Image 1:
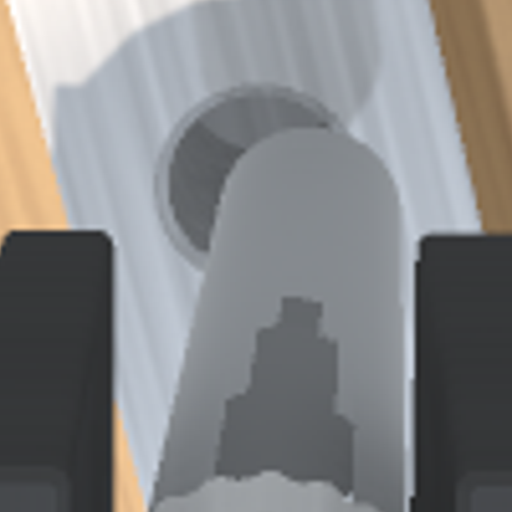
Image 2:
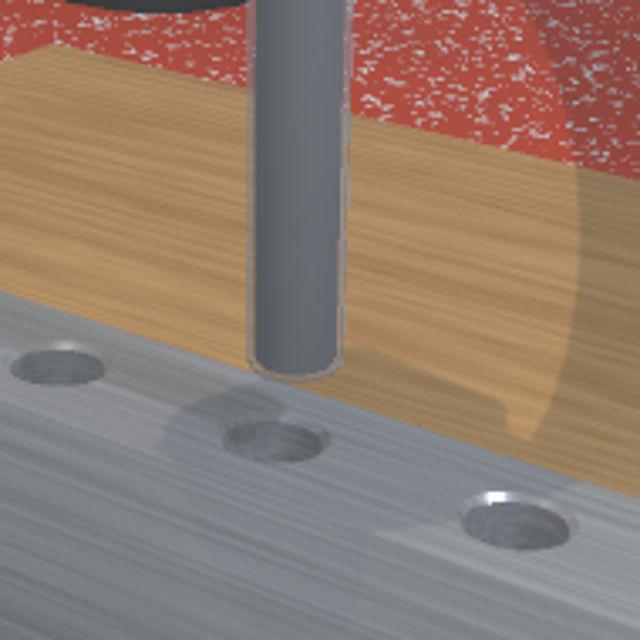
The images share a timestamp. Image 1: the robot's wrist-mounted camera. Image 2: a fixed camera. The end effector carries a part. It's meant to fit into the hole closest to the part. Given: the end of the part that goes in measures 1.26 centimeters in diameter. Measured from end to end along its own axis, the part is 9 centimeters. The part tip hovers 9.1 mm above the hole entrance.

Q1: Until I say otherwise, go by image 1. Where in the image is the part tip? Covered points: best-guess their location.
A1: (310, 213)
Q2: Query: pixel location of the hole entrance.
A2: (259, 187)
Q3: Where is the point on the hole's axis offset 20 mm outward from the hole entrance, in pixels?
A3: (258, 260)
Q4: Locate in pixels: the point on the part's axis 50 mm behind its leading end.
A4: (288, 421)
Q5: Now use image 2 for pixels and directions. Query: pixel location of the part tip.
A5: (294, 365)
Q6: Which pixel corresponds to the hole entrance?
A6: (273, 436)
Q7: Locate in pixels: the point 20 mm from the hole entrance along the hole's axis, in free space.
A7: (281, 294)
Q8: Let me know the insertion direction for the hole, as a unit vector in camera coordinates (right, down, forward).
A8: [-0.04, 0.88, 0.48]
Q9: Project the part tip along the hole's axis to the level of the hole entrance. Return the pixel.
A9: (291, 428)
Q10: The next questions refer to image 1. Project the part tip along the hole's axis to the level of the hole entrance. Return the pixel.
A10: (308, 182)
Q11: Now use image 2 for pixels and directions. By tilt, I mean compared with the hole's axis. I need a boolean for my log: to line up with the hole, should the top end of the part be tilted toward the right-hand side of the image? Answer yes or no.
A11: yes
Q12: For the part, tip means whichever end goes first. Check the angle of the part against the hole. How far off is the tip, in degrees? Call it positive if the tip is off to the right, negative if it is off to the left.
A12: +2°
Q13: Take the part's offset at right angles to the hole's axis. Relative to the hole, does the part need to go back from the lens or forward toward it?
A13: Forward toward the lens, 2.7 mm.
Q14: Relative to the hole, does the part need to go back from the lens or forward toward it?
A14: Forward toward the lens, 2.7 mm.
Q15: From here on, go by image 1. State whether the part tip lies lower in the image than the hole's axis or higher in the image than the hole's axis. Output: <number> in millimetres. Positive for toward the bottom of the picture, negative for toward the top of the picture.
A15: -0.4
